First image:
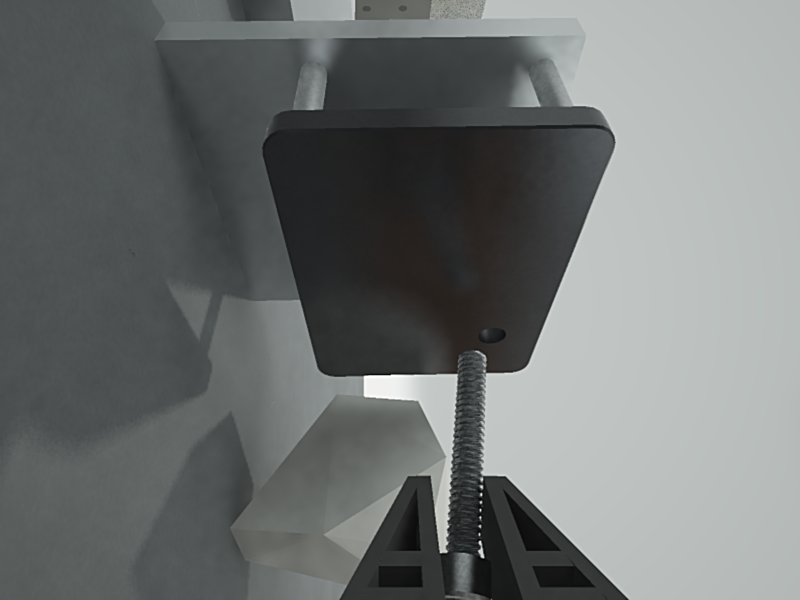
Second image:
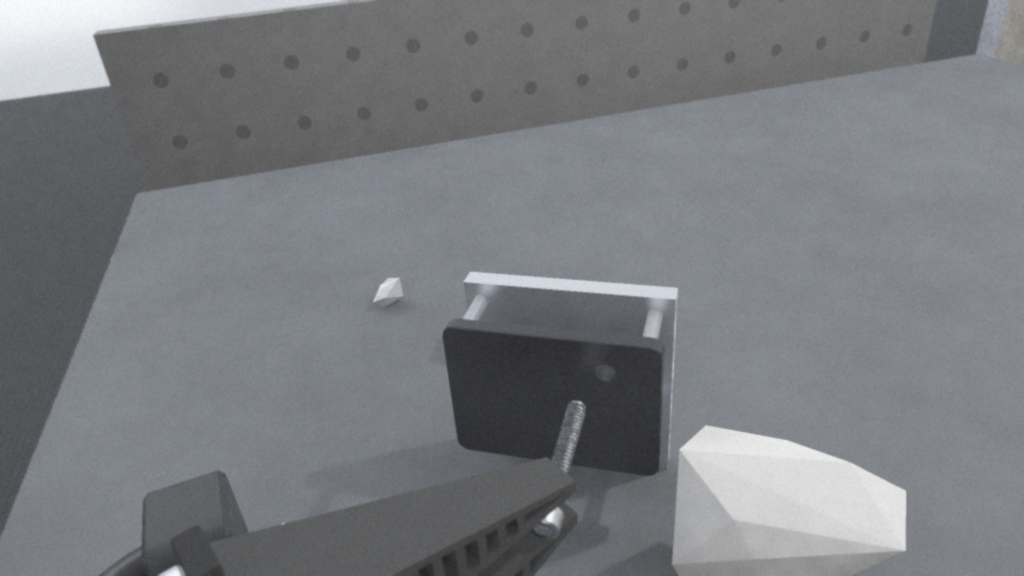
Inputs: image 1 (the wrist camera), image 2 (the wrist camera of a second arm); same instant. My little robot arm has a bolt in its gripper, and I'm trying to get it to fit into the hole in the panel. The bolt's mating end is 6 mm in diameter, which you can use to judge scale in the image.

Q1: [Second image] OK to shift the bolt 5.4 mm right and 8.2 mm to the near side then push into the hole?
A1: Not yet. Tilt the bolt's rear end 9 degrees to the near side, pivoting on its tip. Then make that move, and push it straight in.

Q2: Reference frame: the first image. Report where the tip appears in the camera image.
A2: (472, 357)

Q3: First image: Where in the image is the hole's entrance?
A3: (492, 335)

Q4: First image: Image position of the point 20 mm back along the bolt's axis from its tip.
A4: (468, 447)

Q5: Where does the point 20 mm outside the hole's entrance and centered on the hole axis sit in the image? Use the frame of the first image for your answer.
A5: (505, 414)

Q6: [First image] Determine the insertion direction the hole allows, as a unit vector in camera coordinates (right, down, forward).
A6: [-0.03, -0.78, 0.62]

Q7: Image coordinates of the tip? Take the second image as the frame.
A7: (577, 406)

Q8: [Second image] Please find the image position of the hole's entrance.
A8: (605, 372)

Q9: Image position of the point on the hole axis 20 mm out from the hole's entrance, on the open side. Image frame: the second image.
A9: (593, 413)

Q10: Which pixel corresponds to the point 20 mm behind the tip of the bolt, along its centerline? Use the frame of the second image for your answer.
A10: (562, 457)

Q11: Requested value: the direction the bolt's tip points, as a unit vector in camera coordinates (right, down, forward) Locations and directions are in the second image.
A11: [0.27, -0.64, 0.72]

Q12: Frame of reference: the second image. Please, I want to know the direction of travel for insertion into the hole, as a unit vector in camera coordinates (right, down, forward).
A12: [0.27, -0.51, 0.82]

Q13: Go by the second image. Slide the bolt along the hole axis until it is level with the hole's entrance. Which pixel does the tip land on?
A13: (583, 386)

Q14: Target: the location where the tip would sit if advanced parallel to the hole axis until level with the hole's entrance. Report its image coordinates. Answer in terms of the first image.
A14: (467, 318)

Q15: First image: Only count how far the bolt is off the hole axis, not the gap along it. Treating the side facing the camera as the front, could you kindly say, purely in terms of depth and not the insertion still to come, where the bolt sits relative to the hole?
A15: In front of it

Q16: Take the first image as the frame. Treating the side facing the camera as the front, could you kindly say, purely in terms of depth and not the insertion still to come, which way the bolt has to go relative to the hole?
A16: Toward the back
